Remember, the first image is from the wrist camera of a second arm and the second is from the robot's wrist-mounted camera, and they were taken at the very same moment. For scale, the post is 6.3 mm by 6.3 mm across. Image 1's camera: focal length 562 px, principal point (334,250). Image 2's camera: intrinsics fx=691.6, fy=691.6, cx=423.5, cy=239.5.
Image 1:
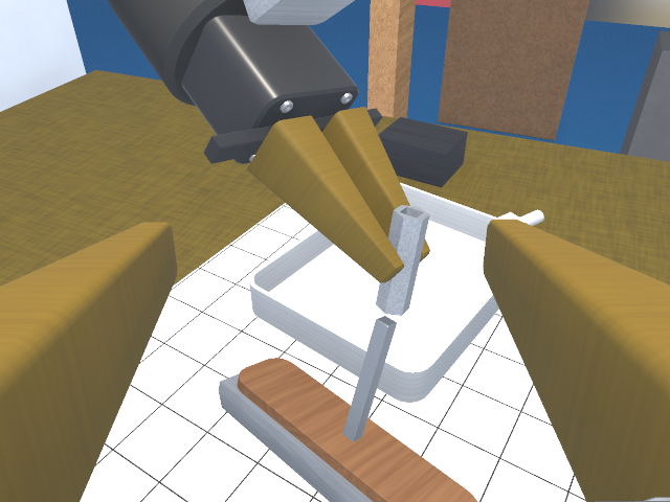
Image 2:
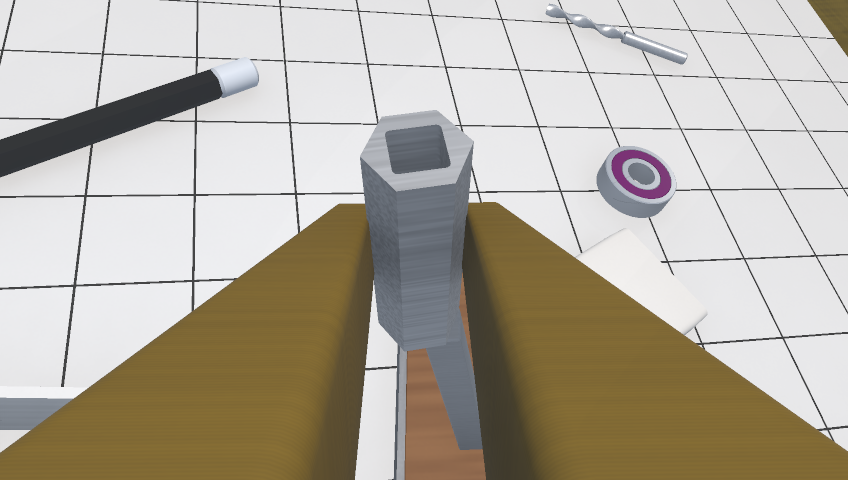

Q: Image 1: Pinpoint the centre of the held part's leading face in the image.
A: (392,306)
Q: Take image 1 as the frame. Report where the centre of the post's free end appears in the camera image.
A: (386,320)
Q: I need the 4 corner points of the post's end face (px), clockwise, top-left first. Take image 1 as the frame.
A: (375,318), (384,315), (397,322), (388,326)
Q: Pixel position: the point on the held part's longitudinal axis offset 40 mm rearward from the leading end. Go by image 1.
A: (411,214)
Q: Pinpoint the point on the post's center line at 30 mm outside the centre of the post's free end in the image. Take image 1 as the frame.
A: (407,251)
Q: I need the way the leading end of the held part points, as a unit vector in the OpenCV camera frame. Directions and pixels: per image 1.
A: [-0.12, 0.88, 0.46]
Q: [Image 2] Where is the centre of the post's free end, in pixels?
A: (441,324)
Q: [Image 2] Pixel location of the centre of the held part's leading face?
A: (418,317)
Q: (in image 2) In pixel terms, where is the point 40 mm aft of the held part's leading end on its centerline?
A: (417,154)
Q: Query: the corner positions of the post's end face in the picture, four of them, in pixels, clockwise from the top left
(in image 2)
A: (423,309), (459,306), (460,340), (422,342)
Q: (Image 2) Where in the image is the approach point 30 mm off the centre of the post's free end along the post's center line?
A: (413,220)
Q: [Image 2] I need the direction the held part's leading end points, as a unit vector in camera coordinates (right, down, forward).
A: [0.00, 0.57, 0.82]
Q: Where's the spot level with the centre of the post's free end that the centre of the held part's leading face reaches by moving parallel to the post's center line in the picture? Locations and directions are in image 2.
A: (423,330)
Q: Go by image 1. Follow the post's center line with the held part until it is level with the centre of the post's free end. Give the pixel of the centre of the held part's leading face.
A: (389,317)
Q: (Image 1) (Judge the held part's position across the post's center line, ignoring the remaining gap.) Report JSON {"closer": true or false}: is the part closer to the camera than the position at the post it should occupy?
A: {"closer": false}
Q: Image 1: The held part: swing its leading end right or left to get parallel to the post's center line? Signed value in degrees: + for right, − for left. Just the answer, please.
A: -4
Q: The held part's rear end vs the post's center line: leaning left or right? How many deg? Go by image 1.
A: left, 4°
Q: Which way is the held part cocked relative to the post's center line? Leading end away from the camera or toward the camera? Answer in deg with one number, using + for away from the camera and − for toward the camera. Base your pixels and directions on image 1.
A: +7
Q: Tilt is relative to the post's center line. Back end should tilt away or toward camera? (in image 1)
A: away
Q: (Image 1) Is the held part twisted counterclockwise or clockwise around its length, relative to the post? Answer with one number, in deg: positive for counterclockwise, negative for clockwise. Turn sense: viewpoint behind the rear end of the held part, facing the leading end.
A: +10
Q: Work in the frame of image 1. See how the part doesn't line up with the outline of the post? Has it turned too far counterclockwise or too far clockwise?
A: counterclockwise
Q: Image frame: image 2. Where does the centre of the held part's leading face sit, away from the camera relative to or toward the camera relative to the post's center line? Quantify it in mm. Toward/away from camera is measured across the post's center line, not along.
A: toward, 0.2 mm
